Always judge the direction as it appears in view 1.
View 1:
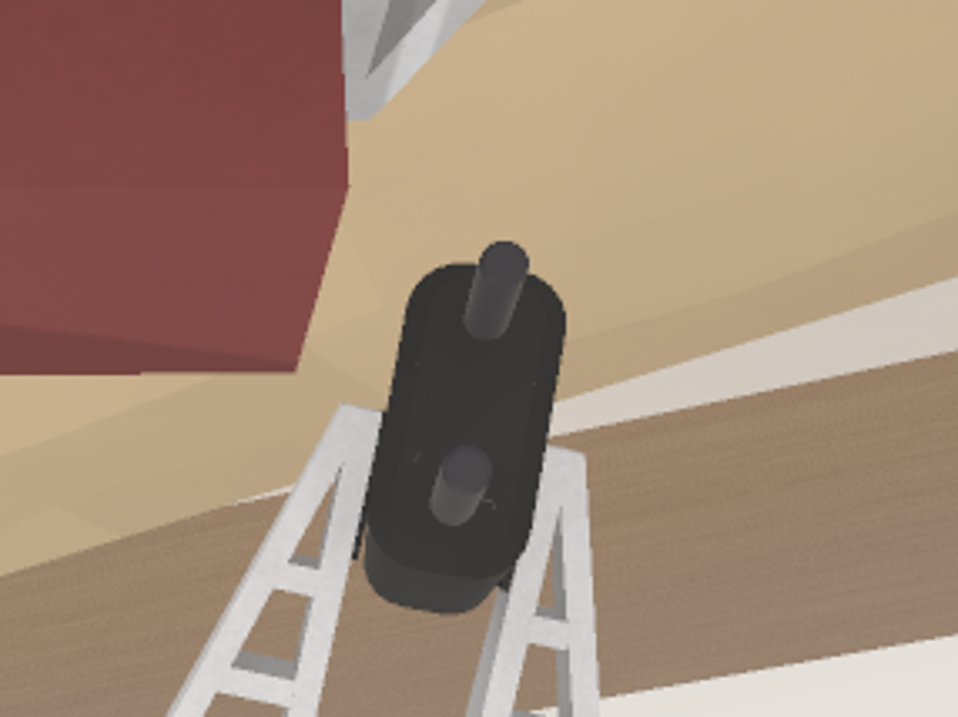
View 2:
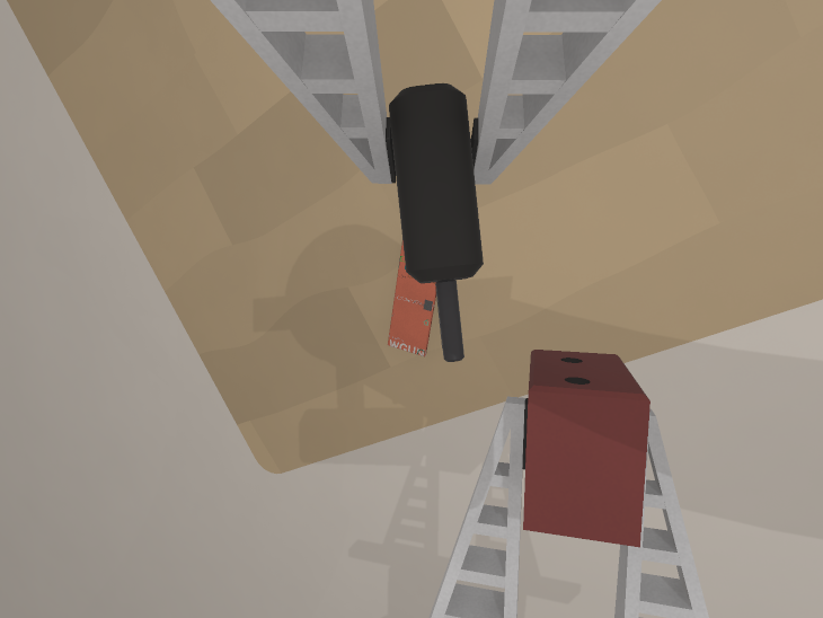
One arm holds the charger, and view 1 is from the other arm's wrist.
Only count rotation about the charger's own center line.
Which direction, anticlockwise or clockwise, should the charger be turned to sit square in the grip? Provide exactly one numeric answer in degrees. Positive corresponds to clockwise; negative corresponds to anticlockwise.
0
